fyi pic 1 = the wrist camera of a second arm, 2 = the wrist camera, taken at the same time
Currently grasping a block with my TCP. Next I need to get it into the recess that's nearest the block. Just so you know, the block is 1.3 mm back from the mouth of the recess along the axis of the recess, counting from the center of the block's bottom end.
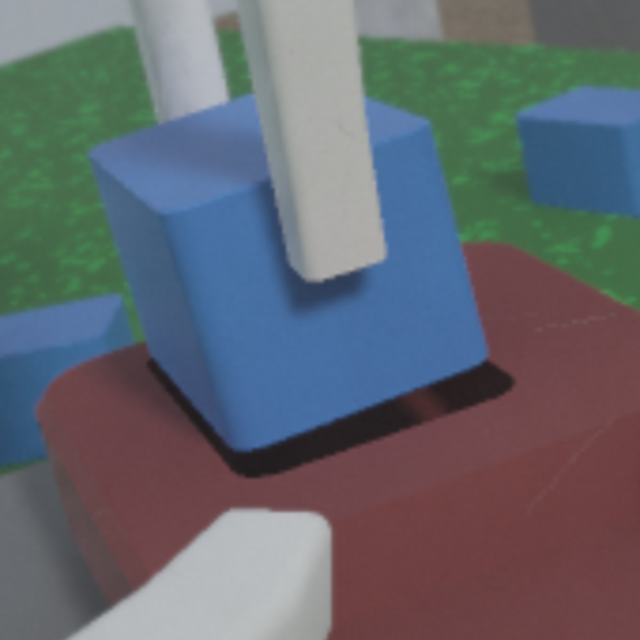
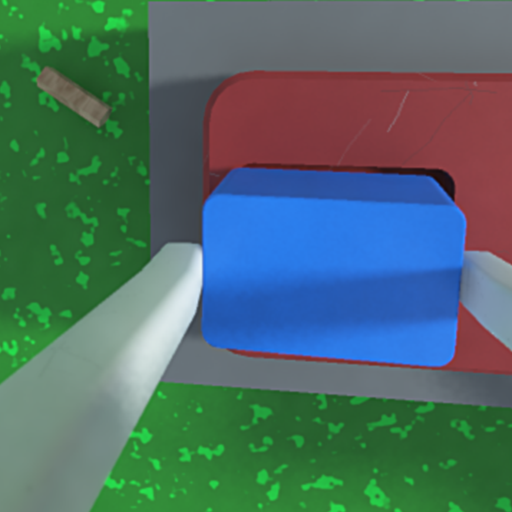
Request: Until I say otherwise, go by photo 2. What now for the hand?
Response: Tilt the block's rear end 2.3° up in the image, pivoting on its leading end. Move the block 3 mm right. Then guide it straight in.
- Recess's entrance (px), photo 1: (316, 371)
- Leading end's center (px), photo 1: (306, 354)
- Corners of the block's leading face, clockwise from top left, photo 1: (145, 349), (361, 271), (498, 359), (238, 459)
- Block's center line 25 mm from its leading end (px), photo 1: (252, 165)
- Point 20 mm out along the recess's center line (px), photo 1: (280, 218)
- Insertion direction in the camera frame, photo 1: [0.18, 0.92, 0.34]
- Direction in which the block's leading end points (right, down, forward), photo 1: [0.23, 0.92, 0.33]
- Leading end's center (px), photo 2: (327, 237)
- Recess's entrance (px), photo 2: (340, 236)
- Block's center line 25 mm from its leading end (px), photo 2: (327, 274)
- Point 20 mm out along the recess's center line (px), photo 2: (345, 261)
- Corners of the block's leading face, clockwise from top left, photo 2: (226, 166), (439, 176), (429, 308), (224, 293)
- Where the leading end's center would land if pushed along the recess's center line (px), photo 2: (327, 235)
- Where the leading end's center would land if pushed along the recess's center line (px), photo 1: (309, 364)

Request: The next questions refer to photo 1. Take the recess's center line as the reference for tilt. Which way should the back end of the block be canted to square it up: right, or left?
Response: It should be canted right.
